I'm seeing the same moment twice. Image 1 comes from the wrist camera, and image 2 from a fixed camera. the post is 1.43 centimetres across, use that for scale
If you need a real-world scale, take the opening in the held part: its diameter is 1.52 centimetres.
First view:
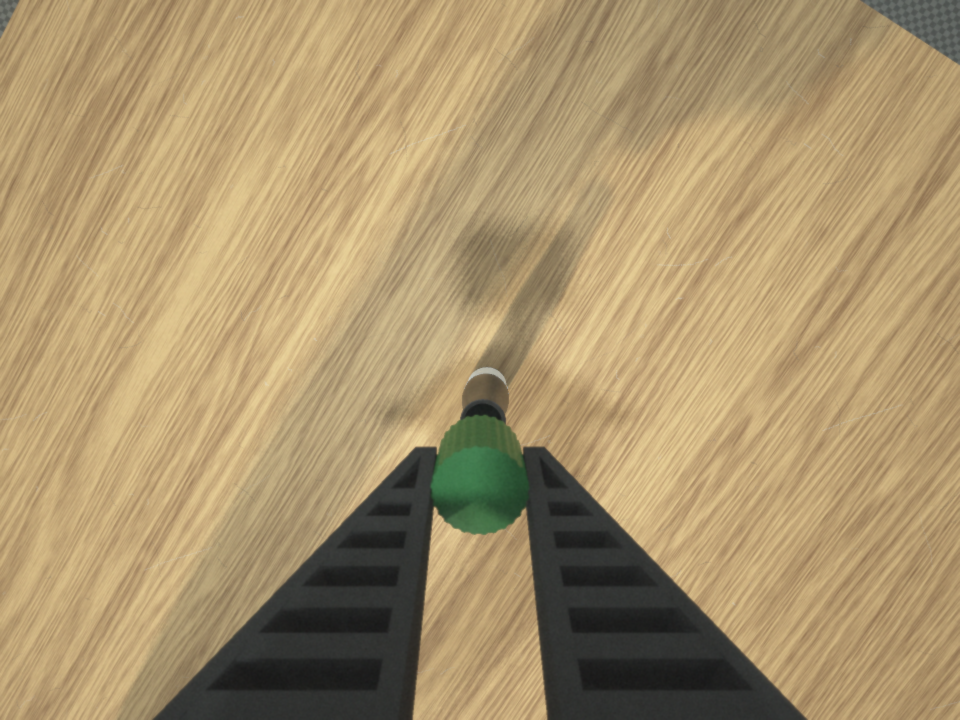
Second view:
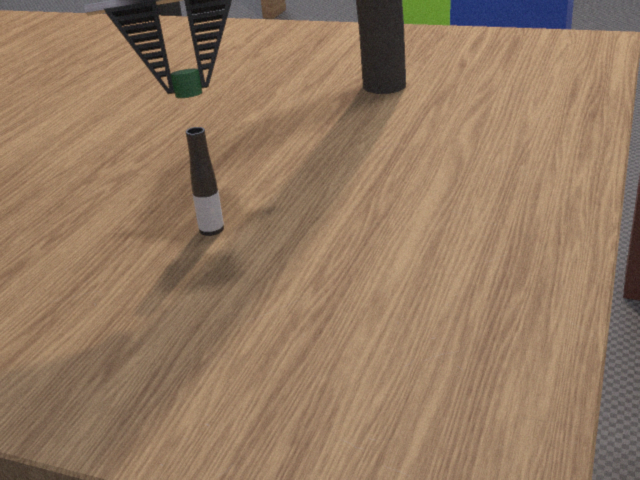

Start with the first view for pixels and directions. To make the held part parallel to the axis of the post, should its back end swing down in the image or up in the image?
up
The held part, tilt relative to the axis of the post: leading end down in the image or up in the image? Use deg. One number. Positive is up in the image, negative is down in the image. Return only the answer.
9
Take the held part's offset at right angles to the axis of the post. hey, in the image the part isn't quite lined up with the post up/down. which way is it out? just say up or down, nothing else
down
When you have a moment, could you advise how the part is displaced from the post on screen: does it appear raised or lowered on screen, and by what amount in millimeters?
Lowered, 1.6 mm
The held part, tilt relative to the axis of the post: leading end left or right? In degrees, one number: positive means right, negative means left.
-2
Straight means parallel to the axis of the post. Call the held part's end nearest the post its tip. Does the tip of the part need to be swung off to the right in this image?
Yes.
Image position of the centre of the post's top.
(482, 422)
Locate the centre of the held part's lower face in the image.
(480, 453)
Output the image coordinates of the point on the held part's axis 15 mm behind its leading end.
(480, 486)
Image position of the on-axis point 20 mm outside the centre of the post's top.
(480, 439)
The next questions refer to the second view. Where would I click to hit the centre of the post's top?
(195, 130)
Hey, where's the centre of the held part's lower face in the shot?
(189, 95)
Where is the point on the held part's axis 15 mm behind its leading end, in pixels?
(184, 74)
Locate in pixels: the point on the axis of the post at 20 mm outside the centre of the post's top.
(190, 105)
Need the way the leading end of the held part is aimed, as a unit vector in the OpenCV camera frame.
[0.14, 0.91, 0.38]
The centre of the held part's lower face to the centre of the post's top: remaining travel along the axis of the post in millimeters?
27.1 mm
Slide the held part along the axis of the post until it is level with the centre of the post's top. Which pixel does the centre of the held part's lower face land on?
(194, 129)
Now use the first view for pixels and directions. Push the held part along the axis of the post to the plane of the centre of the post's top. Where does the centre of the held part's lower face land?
(482, 427)
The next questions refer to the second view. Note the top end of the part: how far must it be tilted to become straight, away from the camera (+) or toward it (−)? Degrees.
-9°
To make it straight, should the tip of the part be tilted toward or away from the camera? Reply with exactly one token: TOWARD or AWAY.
AWAY
